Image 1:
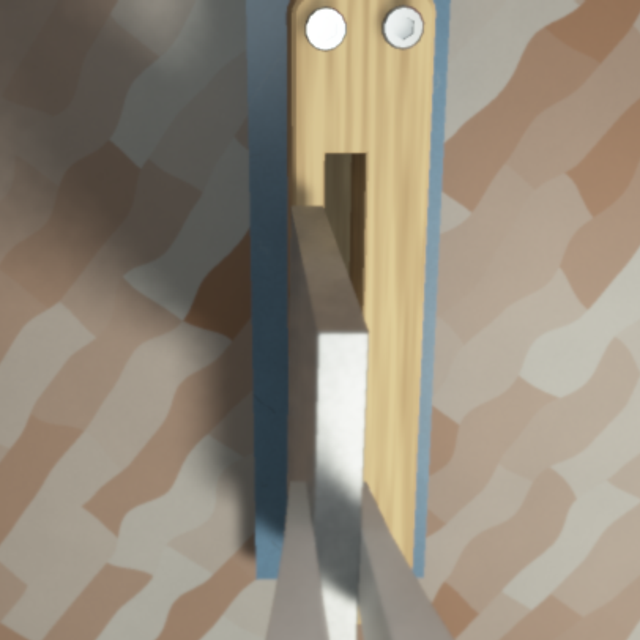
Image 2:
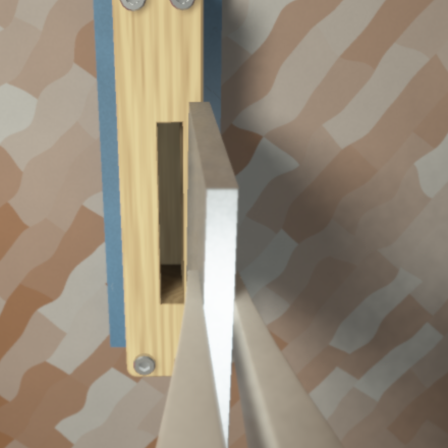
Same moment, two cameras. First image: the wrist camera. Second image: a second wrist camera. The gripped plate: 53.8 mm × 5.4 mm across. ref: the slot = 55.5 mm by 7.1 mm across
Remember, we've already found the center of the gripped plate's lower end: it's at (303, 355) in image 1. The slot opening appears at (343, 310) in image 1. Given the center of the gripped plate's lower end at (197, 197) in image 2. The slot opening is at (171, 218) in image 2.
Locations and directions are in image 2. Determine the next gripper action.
Move the gripped plate 7.9 mm to the left and 6.5 mm away from the viewer. Then slide it straight in.
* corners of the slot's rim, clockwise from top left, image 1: (324, 153), (366, 152), (360, 451), (322, 452)
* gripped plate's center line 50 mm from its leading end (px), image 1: (321, 466)
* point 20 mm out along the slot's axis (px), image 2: (172, 243)
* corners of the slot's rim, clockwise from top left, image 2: (156, 122), (183, 122), (184, 304), (160, 304)
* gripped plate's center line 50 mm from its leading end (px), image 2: (208, 271)
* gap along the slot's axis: 3.9 mm
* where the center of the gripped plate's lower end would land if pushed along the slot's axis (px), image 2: (196, 193)
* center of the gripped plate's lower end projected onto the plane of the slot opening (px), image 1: (303, 349)
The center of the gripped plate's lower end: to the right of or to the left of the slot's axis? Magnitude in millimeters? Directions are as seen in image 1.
left, 8.5 mm
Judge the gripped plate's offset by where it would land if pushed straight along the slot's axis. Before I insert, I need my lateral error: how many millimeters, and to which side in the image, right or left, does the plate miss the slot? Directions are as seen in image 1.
8.5 mm, left
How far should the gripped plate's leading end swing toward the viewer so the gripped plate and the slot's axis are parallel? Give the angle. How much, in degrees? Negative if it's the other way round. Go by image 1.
0
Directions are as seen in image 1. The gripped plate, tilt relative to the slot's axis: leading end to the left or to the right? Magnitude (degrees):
0°
